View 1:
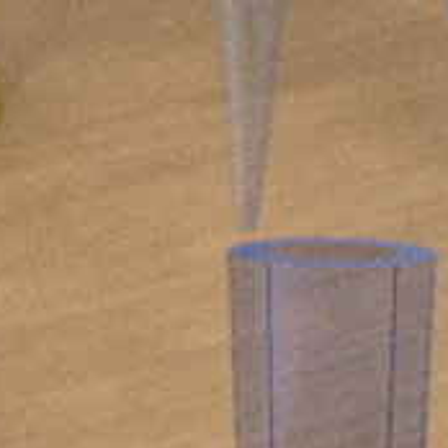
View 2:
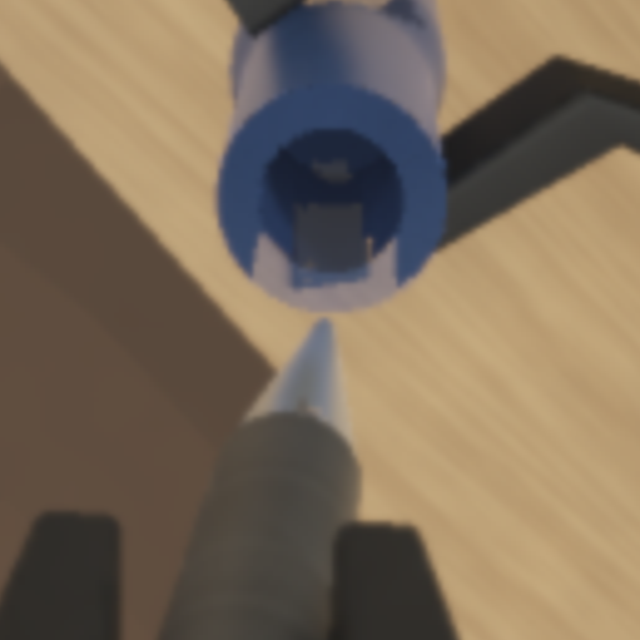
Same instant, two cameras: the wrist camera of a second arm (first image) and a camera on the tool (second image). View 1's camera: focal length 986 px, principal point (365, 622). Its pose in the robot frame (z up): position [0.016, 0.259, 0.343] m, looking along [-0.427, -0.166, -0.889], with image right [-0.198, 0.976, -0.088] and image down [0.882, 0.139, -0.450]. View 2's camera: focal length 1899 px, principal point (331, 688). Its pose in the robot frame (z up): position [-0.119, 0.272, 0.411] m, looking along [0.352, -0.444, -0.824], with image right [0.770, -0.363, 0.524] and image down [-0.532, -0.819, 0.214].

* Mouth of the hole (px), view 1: (332, 250)
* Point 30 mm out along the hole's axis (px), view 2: (324, 333)
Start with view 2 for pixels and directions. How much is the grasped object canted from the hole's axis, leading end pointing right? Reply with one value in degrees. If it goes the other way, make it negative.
+3
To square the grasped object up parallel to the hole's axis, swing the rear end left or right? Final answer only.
Right
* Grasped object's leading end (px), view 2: (324, 329)
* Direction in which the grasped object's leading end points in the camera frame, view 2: [0.07, -0.49, 0.87]
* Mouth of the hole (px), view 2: (331, 202)
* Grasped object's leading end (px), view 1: (246, 229)
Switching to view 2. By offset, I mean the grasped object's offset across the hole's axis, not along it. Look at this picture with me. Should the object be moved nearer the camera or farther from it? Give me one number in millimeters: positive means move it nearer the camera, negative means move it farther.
+9.9 mm
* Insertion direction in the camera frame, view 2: [0.01, -0.50, 0.87]
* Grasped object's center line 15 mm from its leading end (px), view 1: (248, 39)
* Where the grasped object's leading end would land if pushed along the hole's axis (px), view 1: (247, 239)
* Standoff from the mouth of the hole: 0.8 mm
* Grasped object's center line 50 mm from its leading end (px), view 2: (255, 621)
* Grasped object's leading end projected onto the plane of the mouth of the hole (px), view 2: (324, 325)
